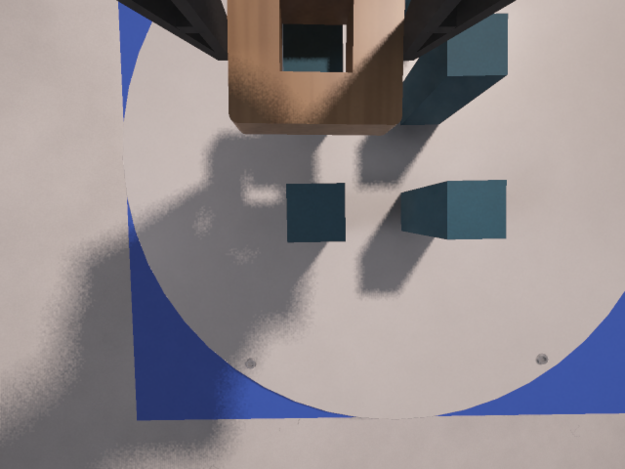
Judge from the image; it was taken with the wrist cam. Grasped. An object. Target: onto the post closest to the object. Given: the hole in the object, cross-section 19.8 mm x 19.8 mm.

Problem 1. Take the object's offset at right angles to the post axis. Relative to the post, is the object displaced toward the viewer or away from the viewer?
Toward the viewer

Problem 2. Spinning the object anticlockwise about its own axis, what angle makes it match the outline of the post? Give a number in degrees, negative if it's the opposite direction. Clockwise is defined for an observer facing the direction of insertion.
1

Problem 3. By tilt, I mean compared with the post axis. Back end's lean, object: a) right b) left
a

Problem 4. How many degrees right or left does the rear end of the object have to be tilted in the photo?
3° left.

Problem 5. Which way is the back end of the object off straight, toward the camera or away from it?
Toward the camera, by 2°.
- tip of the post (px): (313, 48)
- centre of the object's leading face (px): (314, 57)
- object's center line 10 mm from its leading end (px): (315, 43)
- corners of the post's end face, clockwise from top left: (282, 18), (342, 16), (343, 78), (283, 79)
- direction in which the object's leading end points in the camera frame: [-0.04, -0.08, 1.00]
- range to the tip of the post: 12.9 cm
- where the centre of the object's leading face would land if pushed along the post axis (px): (314, 61)
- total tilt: 3°
